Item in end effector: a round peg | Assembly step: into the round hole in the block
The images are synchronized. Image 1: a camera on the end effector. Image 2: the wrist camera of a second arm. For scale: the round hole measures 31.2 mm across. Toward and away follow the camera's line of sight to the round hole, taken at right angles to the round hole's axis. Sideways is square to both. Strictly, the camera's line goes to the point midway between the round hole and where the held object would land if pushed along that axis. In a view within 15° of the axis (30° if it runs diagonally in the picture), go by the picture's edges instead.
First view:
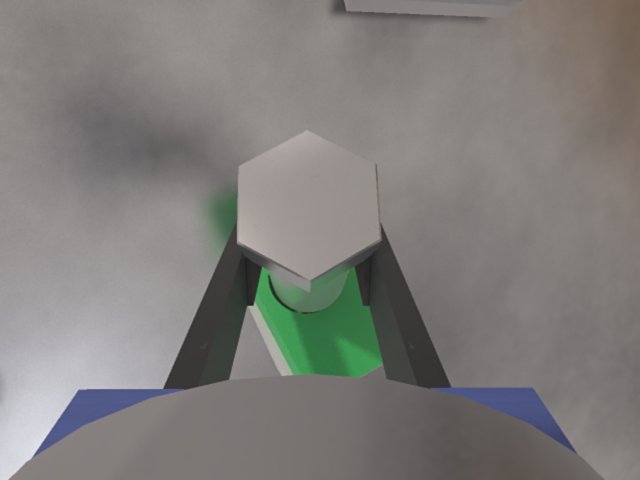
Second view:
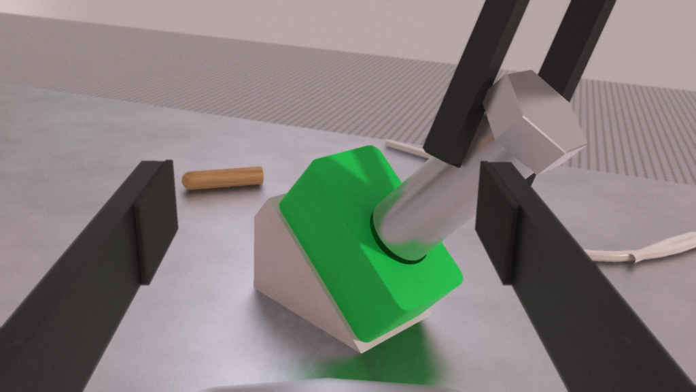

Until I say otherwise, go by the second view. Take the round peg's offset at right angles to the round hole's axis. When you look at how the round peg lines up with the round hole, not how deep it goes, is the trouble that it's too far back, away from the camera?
No
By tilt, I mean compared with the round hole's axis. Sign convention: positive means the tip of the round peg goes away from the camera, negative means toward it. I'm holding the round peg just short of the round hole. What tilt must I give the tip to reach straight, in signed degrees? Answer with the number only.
5
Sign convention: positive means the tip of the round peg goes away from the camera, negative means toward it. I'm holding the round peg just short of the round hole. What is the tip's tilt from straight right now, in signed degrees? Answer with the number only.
-5
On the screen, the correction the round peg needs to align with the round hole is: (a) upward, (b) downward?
(b) downward
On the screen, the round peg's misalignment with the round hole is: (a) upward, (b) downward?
(a) upward
